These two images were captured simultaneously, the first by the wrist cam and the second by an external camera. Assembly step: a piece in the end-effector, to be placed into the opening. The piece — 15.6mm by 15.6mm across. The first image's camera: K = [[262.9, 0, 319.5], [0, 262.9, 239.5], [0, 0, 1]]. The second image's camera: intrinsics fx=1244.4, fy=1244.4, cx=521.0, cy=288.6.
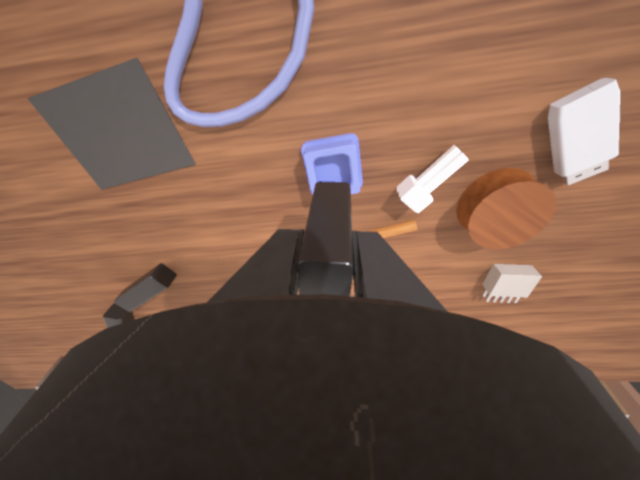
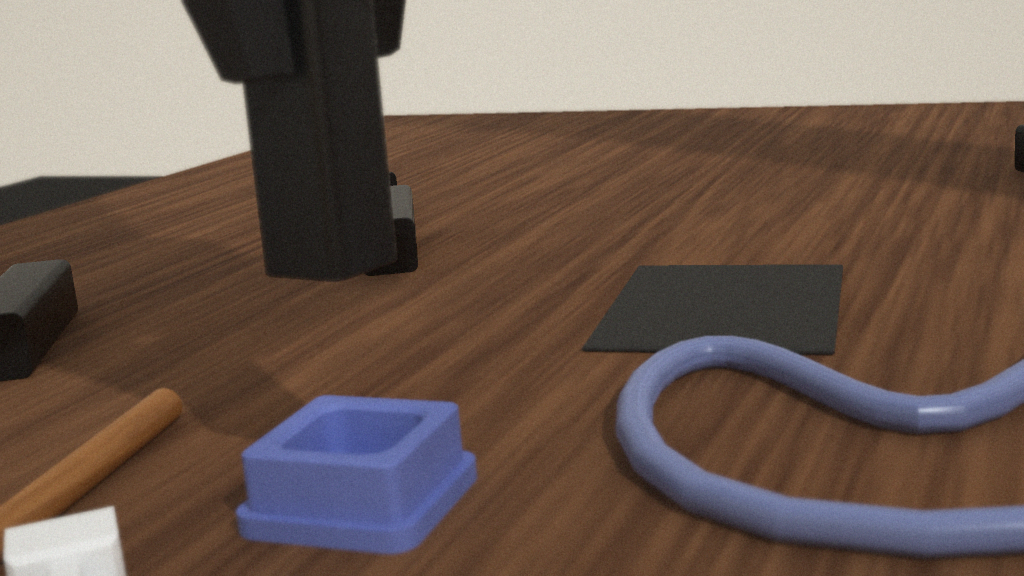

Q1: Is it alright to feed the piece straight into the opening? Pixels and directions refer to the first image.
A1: Not yet. Twist the piece 11 degrees anticlockwise, as seen from its rear end. Then slide it straight in.
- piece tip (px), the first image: [332, 197]
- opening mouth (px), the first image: [332, 174]
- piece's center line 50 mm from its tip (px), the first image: [325, 278]
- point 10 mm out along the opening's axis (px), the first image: [332, 181]
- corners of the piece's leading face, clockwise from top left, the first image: [314, 180], [351, 182], [348, 213], [314, 212]
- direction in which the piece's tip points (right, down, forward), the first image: [0.08, -0.60, 0.80]
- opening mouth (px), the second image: [353, 427]
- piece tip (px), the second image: [332, 268]
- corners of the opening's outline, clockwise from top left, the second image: [272, 446], [328, 403], [429, 409], [380, 453]
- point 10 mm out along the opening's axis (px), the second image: [346, 367]
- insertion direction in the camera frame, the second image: [0.08, 0.96, 0.26]
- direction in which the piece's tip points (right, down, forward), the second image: [0.07, 0.97, 0.23]
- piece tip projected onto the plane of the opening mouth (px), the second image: [351, 427]
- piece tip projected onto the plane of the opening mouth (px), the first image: [332, 174]
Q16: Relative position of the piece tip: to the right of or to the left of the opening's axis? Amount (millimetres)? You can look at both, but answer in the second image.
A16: 0 mm
